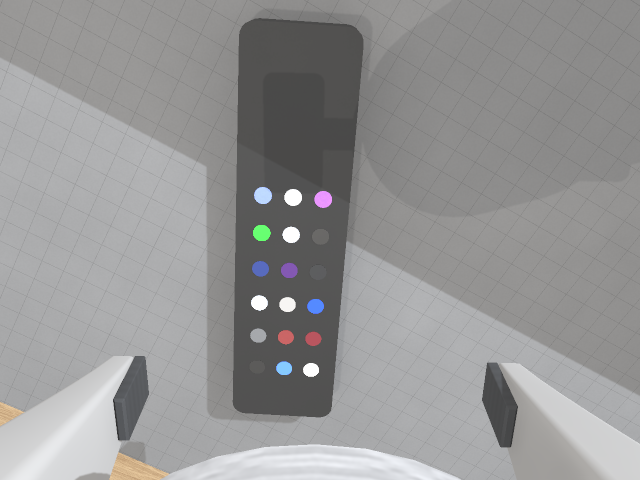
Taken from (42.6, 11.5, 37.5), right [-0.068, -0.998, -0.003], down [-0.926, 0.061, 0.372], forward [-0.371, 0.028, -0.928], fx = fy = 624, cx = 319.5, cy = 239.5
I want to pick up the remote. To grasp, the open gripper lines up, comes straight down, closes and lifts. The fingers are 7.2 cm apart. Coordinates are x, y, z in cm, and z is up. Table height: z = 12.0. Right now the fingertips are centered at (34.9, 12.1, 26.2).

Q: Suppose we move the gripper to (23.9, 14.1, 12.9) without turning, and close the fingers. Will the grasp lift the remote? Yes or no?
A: No
